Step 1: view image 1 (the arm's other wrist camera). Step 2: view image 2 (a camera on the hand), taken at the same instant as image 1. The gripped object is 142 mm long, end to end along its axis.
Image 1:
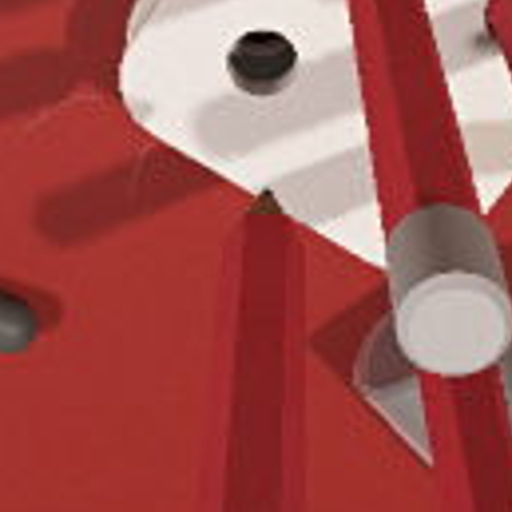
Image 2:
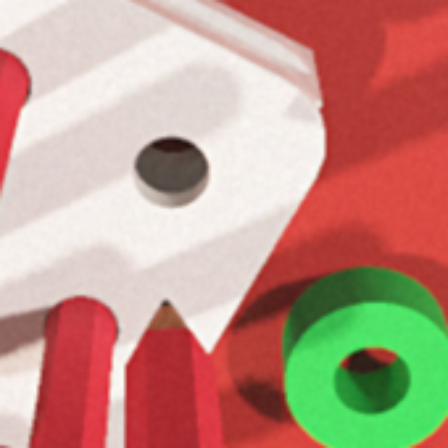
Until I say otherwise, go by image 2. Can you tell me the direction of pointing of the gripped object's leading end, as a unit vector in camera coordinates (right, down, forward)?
[-0.05, -0.36, 0.93]

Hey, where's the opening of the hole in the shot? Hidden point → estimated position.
[171, 172]

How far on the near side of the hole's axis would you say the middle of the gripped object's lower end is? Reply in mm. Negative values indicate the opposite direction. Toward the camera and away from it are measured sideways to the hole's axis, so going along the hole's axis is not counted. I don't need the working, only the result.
0.3

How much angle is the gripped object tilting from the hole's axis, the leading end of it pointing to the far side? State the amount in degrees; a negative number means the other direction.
-1

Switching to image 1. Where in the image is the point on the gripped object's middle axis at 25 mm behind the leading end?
[262, 288]

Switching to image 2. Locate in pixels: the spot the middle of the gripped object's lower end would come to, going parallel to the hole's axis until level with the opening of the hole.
[169, 170]

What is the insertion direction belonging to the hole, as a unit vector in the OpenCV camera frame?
[-0.02, -0.35, 0.94]

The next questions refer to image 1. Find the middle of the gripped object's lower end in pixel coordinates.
[267, 191]

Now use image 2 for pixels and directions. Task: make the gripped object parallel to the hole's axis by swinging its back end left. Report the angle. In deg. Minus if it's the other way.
2

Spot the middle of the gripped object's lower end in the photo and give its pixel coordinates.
[165, 302]

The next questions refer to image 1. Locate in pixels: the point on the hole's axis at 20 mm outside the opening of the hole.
[263, 118]

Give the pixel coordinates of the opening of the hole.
[262, 63]

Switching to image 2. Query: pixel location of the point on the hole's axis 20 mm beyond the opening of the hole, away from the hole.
[170, 231]

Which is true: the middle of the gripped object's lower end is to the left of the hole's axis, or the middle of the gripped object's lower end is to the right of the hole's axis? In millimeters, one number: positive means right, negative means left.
-0.3

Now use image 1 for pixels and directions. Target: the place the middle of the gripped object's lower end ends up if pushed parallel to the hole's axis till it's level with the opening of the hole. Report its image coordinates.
[264, 65]

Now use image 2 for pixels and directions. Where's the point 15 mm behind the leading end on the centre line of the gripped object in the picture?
[169, 364]

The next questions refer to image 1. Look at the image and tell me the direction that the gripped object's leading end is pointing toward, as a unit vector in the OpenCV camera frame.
[0.05, -0.33, 0.94]
